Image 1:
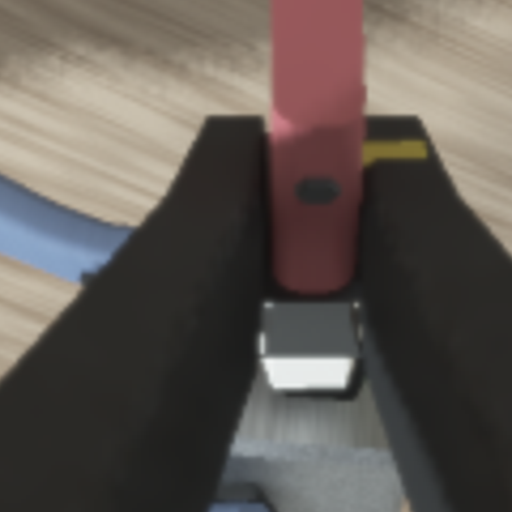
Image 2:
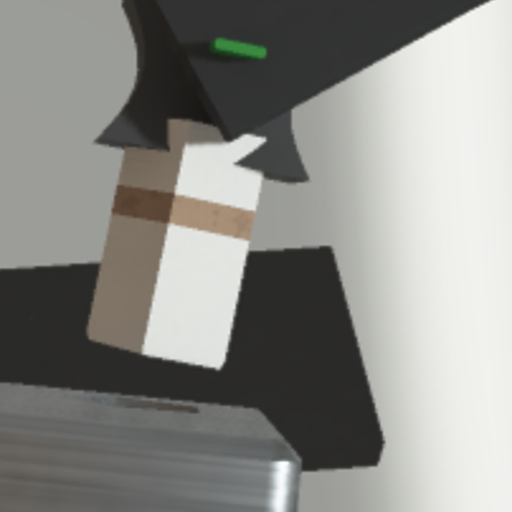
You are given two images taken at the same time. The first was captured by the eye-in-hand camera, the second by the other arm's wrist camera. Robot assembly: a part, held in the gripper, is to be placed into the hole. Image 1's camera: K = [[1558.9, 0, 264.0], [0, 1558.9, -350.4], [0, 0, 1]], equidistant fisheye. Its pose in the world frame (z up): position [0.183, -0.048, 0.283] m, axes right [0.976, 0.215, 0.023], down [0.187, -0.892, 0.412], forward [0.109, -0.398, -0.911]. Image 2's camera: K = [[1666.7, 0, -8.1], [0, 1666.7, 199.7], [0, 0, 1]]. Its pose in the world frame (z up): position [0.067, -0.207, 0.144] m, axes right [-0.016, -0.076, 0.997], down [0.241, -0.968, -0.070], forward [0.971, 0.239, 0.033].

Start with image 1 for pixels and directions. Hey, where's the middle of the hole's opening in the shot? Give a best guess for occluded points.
(323, 357)
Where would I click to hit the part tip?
(308, 346)
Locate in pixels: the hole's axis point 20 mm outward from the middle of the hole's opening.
(331, 267)
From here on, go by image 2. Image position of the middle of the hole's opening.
(138, 403)
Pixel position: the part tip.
(158, 353)
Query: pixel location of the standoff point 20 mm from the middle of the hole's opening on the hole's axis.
(157, 192)
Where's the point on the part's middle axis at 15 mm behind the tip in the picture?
(190, 196)
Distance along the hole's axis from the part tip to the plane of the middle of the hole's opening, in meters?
0.0049 m
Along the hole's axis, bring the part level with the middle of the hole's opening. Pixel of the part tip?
(153, 406)
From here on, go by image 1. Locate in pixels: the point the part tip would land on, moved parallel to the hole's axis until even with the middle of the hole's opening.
(307, 366)
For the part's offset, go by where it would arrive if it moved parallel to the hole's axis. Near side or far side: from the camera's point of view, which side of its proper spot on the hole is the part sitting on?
Near side
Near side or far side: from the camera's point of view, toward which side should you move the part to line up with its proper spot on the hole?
Far side
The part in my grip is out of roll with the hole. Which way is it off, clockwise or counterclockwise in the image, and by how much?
Counterclockwise, by 6°.
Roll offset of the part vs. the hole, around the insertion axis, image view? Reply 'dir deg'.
ccw 6
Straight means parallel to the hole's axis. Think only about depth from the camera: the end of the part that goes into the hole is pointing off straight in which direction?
Away from the camera
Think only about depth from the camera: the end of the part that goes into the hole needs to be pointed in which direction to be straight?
Toward the camera
